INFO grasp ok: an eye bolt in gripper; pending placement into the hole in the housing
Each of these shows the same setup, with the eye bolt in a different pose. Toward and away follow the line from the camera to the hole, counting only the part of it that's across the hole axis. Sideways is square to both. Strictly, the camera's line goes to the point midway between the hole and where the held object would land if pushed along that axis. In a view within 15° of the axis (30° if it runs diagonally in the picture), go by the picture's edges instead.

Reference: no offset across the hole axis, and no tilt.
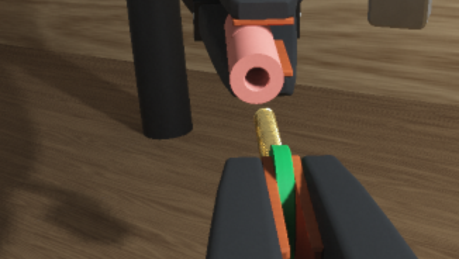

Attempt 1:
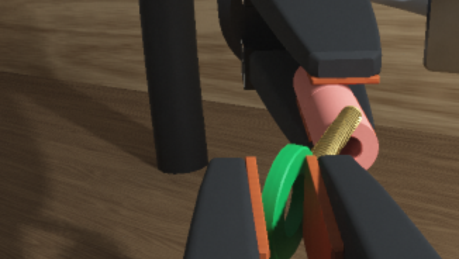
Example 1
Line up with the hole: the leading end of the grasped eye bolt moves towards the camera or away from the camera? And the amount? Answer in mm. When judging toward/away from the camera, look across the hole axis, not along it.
away, 8 mm
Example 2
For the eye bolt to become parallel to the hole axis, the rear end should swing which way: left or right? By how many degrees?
right, 27°
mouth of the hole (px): (347,149)
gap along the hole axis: 1 mm

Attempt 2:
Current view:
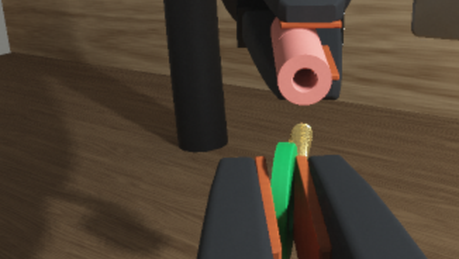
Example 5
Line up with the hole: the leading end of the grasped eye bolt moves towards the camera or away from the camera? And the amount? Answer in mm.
towards, 3 mm
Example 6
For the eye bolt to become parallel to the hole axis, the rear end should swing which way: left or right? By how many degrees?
right, 8°
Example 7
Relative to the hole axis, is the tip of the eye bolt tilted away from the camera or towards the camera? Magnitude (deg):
away, 7°
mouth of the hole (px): (304,80)
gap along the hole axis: 26 mm

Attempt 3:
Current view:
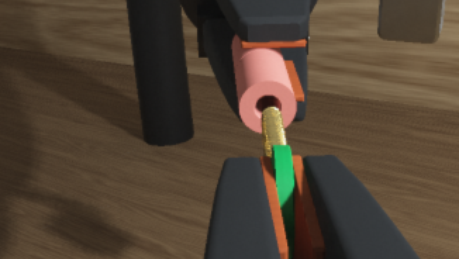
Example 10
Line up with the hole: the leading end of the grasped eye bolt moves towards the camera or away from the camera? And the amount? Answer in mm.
away, 2 mm
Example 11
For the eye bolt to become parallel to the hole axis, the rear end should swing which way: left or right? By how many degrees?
right, 2°
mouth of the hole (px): (267,107)
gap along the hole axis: 11 mm

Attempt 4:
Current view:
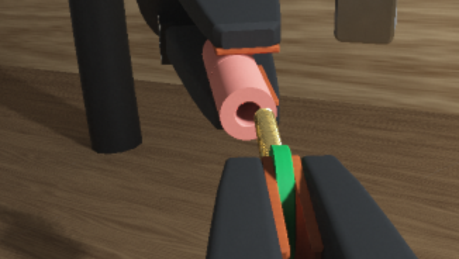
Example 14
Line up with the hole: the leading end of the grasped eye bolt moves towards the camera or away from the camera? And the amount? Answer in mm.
away, 3 mm
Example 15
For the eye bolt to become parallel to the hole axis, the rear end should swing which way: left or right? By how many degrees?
right, 5°
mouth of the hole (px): (248,114)
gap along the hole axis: 11 mm

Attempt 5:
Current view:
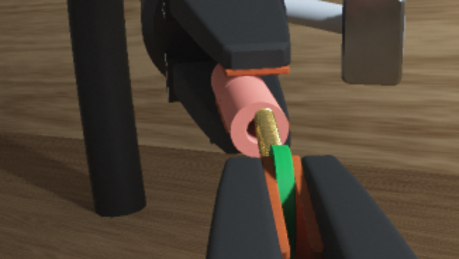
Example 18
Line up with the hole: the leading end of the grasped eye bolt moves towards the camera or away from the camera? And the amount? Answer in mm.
away, 5 mm
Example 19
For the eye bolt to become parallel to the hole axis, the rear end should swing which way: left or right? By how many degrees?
right, 7°
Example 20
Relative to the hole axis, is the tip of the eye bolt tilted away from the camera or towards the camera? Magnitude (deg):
towards, 3°
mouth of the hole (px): (259,130)
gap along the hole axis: 6 mm

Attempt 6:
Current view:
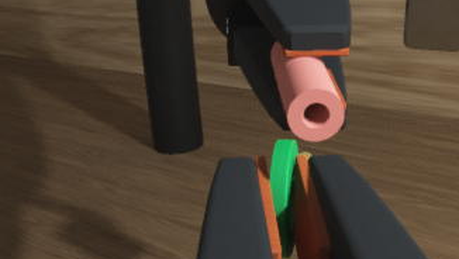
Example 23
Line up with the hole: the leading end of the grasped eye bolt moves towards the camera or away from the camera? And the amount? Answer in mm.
towards, 4 mm
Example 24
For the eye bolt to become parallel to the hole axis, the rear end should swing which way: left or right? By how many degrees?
right, 7°
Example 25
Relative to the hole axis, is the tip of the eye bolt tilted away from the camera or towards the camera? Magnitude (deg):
away, 20°
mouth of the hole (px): (315,115)
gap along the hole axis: 13 mm

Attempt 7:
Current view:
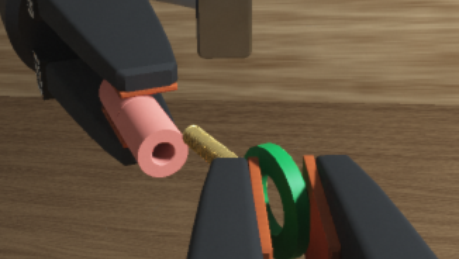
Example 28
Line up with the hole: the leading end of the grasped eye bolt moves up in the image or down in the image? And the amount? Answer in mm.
down, 17 mm
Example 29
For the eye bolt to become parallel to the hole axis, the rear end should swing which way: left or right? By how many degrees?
left, 4°
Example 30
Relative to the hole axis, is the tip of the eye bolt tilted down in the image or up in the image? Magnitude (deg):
down, 5°
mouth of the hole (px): (163,153)
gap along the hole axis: 25 mm
